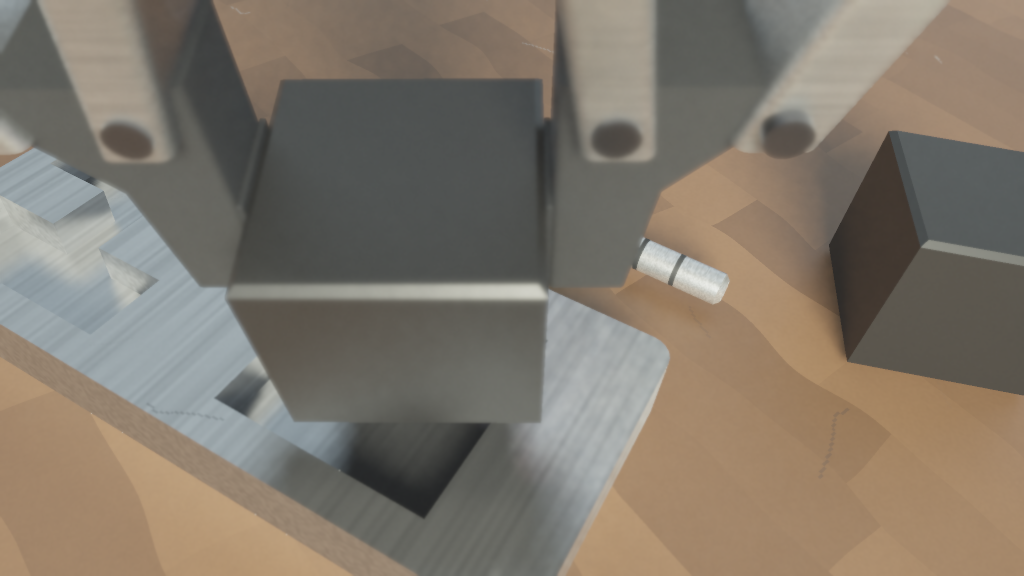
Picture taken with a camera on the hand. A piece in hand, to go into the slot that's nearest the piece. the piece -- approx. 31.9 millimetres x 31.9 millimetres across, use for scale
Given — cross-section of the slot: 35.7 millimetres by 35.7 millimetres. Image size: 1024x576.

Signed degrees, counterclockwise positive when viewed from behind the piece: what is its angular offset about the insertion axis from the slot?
+29
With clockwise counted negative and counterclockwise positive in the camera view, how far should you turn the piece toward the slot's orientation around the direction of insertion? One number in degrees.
-29°
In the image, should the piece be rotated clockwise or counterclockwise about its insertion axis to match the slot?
clockwise
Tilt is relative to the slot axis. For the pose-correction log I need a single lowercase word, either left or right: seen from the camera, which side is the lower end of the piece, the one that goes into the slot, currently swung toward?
right
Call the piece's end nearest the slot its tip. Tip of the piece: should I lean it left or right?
Left.
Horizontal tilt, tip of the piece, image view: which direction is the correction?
Left
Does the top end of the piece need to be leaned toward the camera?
No
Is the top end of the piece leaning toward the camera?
Yes
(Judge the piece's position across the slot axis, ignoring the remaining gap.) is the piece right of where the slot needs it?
yes
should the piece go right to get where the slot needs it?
no
